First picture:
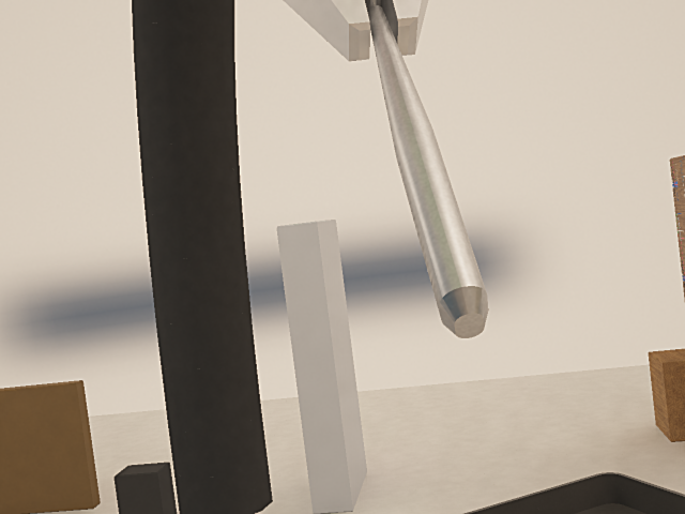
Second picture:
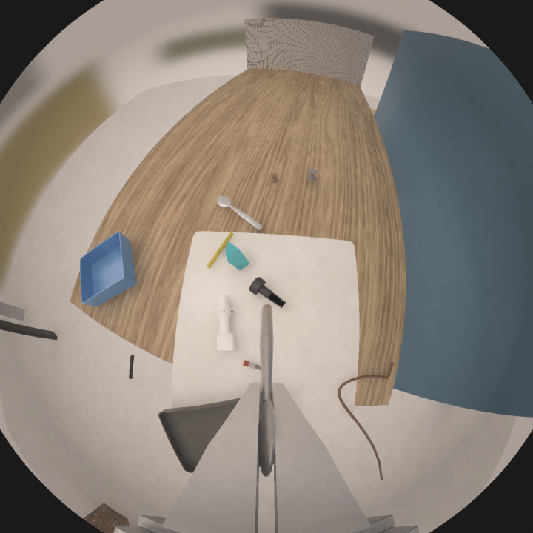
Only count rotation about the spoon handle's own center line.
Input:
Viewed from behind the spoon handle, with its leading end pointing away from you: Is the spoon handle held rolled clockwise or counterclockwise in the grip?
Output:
clockwise
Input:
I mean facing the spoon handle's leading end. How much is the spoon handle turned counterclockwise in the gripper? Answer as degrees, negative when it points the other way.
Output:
10
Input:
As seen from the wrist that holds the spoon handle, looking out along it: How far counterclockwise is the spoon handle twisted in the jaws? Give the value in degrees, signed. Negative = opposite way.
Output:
-10
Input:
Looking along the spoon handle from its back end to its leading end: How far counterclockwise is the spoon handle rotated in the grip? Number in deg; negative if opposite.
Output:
-10
